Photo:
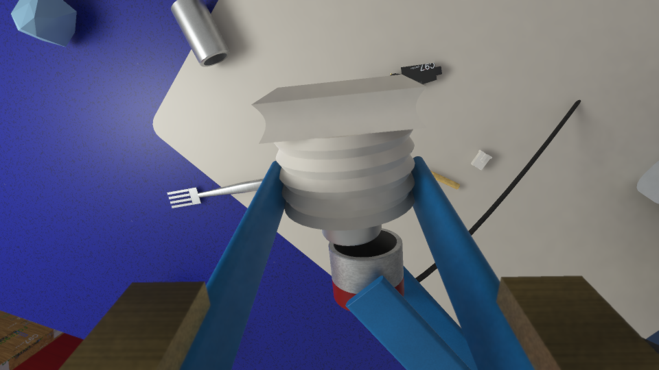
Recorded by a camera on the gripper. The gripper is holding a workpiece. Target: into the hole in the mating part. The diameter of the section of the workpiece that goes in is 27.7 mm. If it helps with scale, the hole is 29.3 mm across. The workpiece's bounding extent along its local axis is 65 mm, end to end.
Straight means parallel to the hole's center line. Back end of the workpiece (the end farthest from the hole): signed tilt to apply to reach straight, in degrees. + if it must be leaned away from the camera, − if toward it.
5°
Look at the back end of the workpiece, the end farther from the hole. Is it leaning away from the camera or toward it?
Toward it
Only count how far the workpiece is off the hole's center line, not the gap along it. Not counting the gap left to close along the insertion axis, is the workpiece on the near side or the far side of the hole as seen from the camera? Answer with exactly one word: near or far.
near
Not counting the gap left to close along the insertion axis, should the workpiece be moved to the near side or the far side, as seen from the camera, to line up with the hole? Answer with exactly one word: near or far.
far
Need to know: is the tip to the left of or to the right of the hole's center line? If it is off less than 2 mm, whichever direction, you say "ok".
left
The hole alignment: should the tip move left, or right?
right
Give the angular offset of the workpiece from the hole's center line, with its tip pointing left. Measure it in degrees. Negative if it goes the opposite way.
0
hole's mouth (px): (364, 241)
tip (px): (351, 230)
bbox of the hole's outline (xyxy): [335, 229, 395, 256]
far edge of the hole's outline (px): (363, 229)
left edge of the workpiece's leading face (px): (323, 232)
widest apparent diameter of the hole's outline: 60 px
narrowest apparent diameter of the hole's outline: 27 px
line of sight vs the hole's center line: 64°
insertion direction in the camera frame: [0.09, 0.95, 0.29]
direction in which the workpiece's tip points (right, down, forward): [0.10, 0.92, 0.37]
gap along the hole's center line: 0.91 cm
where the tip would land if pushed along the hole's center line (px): (353, 248)
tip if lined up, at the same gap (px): (363, 224)
